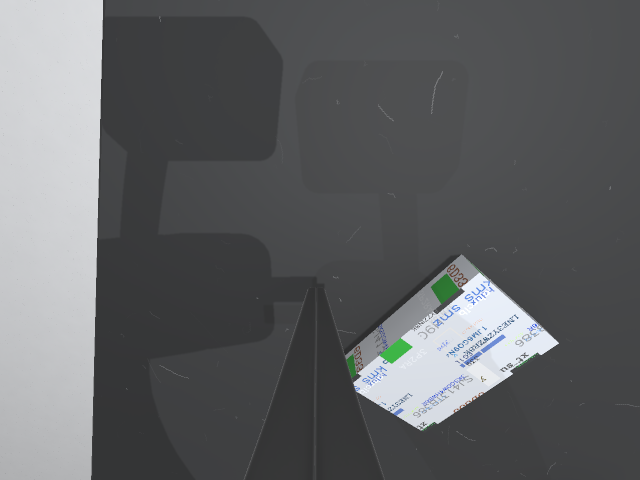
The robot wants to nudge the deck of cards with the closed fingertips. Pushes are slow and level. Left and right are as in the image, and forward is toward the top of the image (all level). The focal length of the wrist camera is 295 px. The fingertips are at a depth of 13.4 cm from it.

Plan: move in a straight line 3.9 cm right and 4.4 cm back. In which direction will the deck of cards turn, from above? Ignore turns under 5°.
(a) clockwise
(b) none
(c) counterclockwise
c

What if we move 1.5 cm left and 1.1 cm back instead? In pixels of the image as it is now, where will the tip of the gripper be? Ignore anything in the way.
[284, 310]
